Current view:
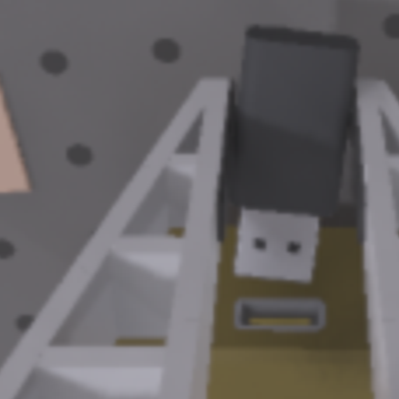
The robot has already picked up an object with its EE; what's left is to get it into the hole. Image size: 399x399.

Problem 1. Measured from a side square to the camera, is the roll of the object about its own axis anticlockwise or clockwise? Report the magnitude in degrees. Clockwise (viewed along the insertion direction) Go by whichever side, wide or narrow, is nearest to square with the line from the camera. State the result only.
Anticlockwise, 3.1°
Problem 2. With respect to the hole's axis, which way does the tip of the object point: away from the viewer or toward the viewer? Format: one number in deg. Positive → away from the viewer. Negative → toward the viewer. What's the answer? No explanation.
-14.5
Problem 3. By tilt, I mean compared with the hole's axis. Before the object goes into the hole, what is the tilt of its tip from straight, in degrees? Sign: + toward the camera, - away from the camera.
+14.5°
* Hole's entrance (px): x=279, y=314
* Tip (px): x=272, y=272
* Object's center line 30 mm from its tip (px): x=295, y=91
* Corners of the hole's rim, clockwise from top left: x=241, y=302, x=318, y=303, x=319, y=325, x=239, y=325
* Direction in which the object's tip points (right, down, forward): [-0.12, 0.95, 0.29]
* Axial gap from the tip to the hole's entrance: 9 mm
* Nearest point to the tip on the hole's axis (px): x=279, y=271
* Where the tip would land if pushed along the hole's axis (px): x=272, y=314
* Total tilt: 15.9°
